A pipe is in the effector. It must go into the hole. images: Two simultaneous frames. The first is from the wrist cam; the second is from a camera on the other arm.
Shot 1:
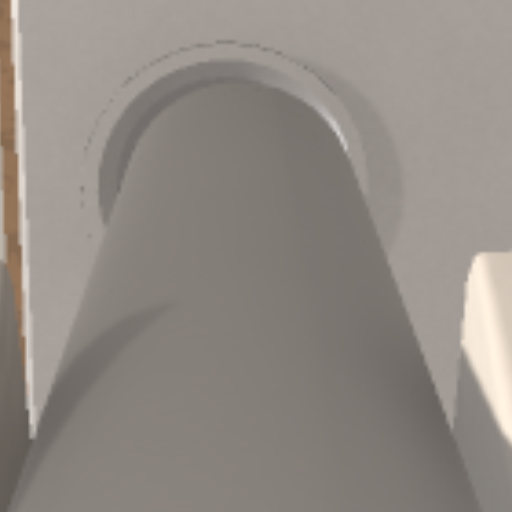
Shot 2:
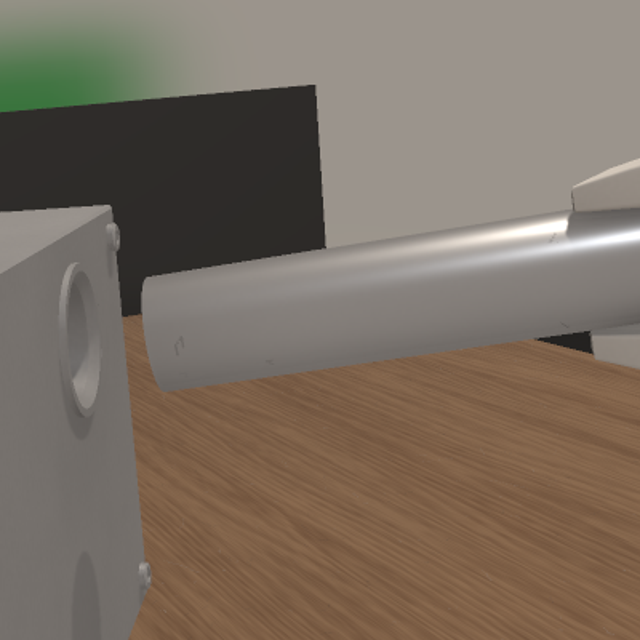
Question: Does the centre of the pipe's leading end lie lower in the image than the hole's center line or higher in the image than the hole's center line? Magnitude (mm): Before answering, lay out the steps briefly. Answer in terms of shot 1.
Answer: Tip at (240, 197), hole at (226, 187)
Gap along the axis ≈ 11.5 mm
Pushed straight in, it lands at (226, 174)
Its miss has a component of 13.0 px up in the image
Scale that way ≈ 11.41 px/mm
Offset = 13.0 / 11.41 = 1.1 mm
=> Higher, 1.1 mm
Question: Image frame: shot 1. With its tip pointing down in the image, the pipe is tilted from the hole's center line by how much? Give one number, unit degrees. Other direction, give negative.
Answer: -1
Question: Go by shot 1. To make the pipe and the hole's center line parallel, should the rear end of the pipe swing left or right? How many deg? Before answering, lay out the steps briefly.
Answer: Tip at (240, 197)
50 mm back along its center line: (242, 365)
If it were straight, that would be at (335, 354)
The difference has a component of 91.9 px left
At about 18.39 px/mm, that's 91.9 / 18.39 = 5.0 mm
Its rear end leans asin(5.0 / 50) = 6° that way, so its tip points right
=> Right, 6 degrees
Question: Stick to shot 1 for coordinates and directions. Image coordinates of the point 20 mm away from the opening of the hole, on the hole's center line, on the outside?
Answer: (251, 231)
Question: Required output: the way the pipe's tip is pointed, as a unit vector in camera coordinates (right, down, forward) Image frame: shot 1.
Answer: [-0.05, -0.22, 0.97]
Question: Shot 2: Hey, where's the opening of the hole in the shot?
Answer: (84, 339)
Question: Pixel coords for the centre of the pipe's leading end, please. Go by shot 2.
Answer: (156, 334)
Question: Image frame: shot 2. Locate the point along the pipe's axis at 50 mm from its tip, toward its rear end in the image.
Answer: (472, 286)
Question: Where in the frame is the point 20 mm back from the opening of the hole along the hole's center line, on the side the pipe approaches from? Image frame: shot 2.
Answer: (208, 332)
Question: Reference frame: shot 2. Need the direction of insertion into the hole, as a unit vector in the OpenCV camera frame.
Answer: [-0.99, 0.06, 0.14]
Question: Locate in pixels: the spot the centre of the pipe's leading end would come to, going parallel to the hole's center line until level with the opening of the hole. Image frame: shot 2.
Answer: (86, 338)
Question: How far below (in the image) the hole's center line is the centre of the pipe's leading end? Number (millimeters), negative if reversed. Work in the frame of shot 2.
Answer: -0.2
